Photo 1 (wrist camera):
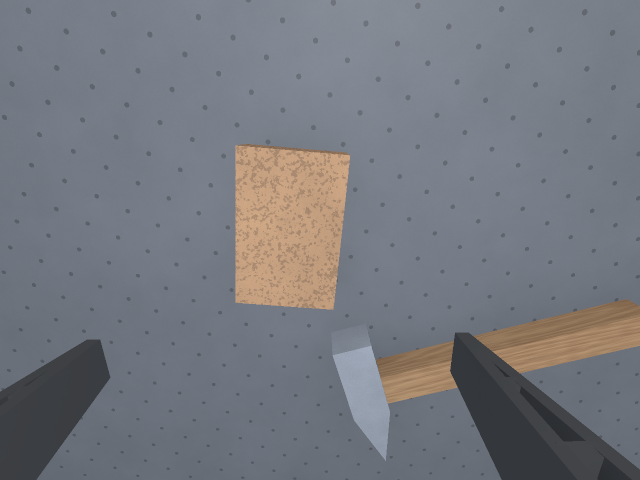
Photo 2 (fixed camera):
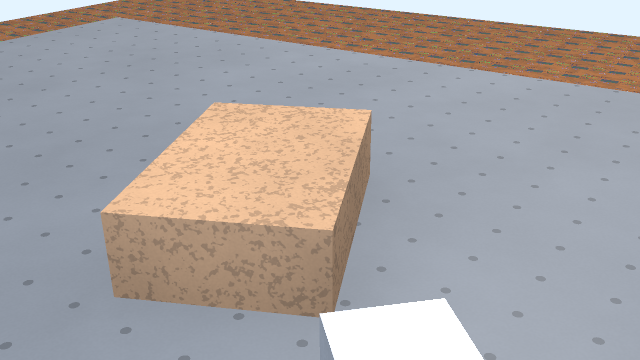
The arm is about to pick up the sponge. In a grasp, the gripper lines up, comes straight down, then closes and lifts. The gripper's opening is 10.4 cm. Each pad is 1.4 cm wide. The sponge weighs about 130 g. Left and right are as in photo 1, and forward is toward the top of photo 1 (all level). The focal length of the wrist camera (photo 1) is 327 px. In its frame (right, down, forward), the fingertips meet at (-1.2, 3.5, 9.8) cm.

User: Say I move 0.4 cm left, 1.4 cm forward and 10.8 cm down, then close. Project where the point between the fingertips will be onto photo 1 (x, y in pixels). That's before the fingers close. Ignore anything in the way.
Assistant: (292, 218)

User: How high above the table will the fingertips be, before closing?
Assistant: 1.9 cm

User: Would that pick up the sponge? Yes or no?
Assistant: Yes

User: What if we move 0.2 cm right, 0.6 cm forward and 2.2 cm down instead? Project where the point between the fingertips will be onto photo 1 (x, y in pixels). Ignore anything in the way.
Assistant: (290, 300)

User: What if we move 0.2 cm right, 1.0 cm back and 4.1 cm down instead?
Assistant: (296, 312)

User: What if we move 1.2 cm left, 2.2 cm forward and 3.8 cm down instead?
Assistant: (256, 245)

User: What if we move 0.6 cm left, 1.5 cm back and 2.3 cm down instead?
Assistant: (271, 349)

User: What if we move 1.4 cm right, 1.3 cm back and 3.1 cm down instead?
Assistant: (325, 333)

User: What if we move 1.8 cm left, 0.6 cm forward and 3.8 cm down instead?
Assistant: (245, 282)

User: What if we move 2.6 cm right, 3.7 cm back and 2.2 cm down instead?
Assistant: (353, 397)

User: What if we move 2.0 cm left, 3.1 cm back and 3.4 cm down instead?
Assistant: (243, 363)
